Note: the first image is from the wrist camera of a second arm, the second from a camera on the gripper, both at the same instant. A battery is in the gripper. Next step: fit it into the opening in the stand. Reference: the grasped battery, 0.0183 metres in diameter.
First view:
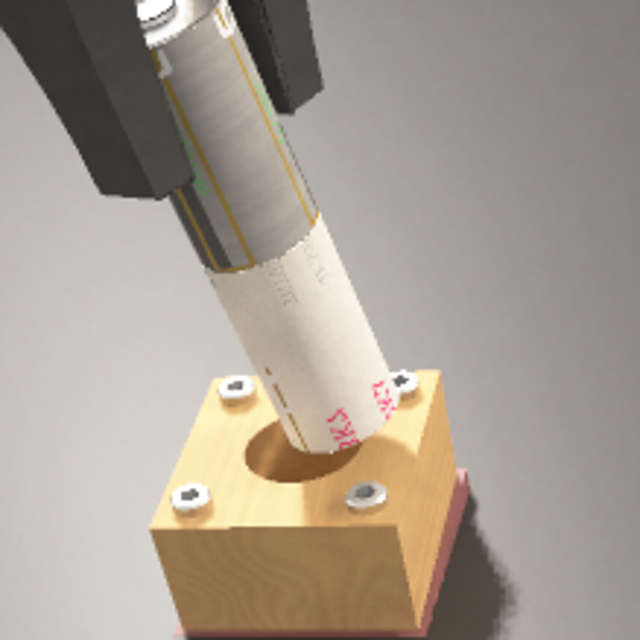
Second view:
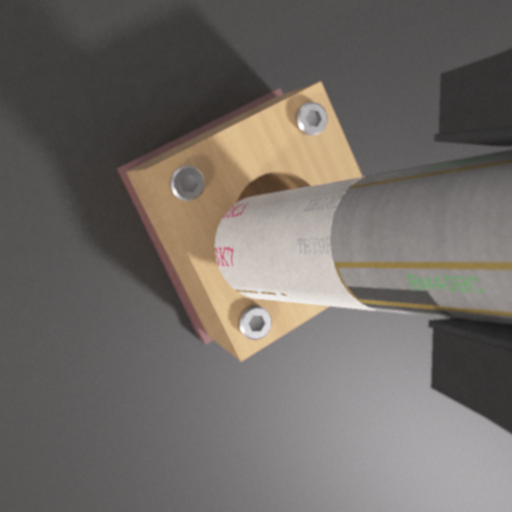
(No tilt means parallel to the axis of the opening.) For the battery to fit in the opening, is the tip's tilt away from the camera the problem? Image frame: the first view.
No
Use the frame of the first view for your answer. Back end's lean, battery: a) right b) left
b
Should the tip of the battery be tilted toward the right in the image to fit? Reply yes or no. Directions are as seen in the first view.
no
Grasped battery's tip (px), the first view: [344, 416]
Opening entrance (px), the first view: [303, 446]
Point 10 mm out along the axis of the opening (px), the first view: [290, 392]
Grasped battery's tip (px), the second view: [258, 247]
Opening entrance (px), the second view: [279, 220]
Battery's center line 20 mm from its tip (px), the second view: [327, 244]
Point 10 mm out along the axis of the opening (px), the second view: [302, 224]
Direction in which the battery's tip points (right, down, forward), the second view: [-0.46, 0.09, 0.88]
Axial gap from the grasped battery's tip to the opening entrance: 4.5 mm
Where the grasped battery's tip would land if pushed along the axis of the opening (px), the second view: [250, 244]
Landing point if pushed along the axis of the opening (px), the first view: [349, 440]
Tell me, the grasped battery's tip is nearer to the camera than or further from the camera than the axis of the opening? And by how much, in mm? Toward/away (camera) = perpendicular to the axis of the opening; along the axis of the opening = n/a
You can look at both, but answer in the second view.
4.9 mm nearer
